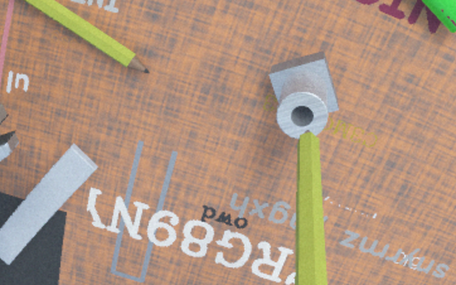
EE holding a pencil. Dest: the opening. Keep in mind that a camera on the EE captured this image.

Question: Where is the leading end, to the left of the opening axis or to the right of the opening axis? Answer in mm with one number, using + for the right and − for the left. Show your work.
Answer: Leading end at x=308, y=130, opening at x=302, y=116
Gap along the axis ≈ 7.4 mm
Pushed straight in, it lands at x=308, y=123
Its miss has a component of 6.8 px to the right
Scale that way ≈ 2.46 px/mm
Offset = 6.8 / 2.46 = 2.8 mm
Final answer: 2.8
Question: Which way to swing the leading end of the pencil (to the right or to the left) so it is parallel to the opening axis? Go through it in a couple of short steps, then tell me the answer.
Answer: Leading end at x=308, y=130
50 mm back along its center line: x=308, y=191
If it were straight, that would be at x=305, y=188
The difference has a component of 4.1 px to the right
At about 3.11 px/mm, that's 4.1 / 3.11 = 1.3 mm
Its tail end leans asin(1.3 / 50) = 1° that way, so its leading end points to the left
Final answer: right
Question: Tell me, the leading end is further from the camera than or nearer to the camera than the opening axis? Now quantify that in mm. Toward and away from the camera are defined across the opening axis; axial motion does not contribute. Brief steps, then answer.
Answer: Leading end at x=308, y=130, opening at x=302, y=116
Gap along the axis ≈ 7.4 mm
Pushed straight in, it lands at x=308, y=123
Its miss has a component of 7.2 px further from the camera
Scale that way ≈ 2.27 px/mm
Offset = 7.2 / 2.27 = 3.2 mm
Final answer: further, 3.2 mm
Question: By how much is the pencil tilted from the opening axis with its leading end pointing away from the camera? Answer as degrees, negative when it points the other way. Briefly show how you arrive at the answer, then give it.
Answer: If it were straight, the pencil would be seen about 22° from end-on
It's seen about 23° from end-on
Its tail end leans 23 - 22 = 1° further from the camera, so its leading end points nearer to the camera
Final answer: -1
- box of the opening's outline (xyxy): [290, 105, 313, 126]
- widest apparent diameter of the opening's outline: 23 px
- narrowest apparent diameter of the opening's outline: 21 px
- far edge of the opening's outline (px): x=301, y=126
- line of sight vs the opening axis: 20 deg
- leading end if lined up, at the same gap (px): x=301, y=122
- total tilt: 2 deg
